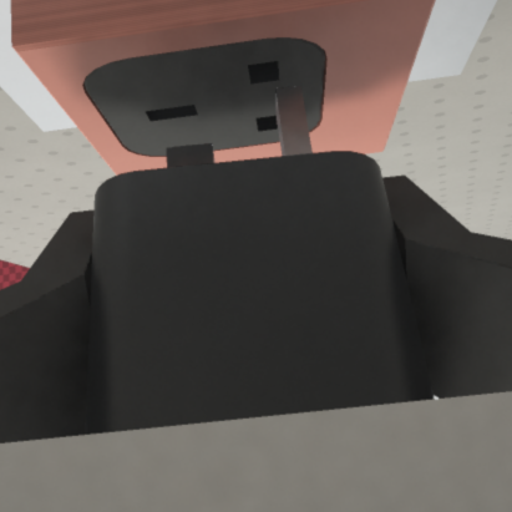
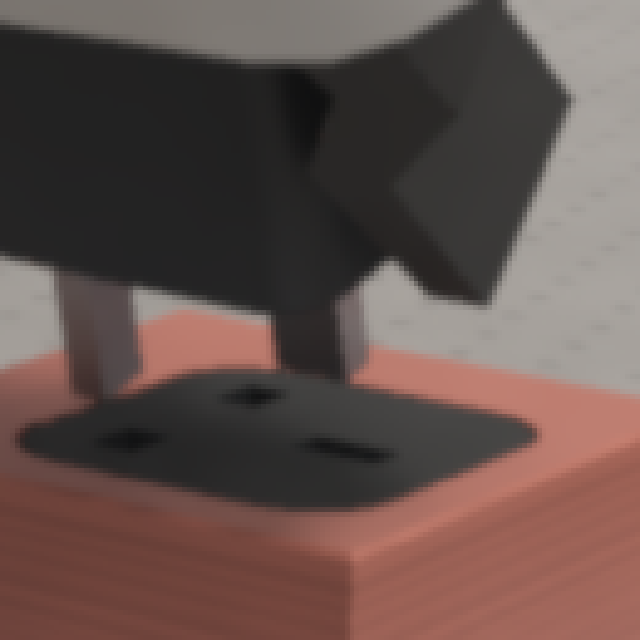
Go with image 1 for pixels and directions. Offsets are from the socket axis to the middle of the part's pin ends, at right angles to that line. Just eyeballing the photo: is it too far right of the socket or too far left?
It's too far right.
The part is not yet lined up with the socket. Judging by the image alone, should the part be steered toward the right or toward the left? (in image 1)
Toward the left
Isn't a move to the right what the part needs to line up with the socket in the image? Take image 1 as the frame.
No
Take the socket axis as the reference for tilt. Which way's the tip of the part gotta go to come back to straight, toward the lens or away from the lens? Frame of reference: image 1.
Toward
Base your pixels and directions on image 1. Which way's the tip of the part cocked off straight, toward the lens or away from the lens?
Away
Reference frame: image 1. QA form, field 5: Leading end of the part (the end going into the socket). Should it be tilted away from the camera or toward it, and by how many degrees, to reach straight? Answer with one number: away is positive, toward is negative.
-18°
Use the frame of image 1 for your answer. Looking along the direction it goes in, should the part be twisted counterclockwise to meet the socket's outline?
Yes.
